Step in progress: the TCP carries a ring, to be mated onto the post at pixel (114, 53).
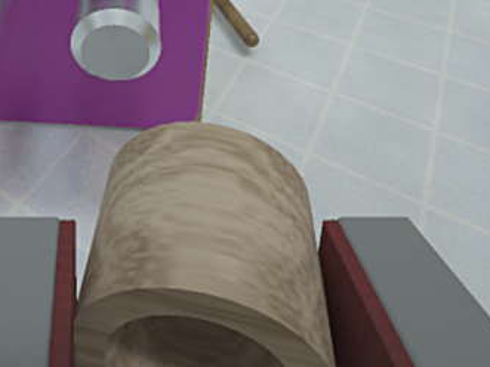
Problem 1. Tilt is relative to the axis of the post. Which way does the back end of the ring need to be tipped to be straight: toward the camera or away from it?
The back end needs to be tipped away from the camera.
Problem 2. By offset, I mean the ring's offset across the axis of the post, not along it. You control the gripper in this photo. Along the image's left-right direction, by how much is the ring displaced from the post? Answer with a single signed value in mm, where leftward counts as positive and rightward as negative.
-14 mm
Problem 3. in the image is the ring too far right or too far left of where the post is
too far right
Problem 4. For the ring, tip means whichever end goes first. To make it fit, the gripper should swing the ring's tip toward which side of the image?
Left
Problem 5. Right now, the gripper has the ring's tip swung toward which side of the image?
Right
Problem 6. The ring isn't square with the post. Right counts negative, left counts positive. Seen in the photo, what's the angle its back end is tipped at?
8°
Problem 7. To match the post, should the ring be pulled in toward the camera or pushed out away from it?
Pulled in
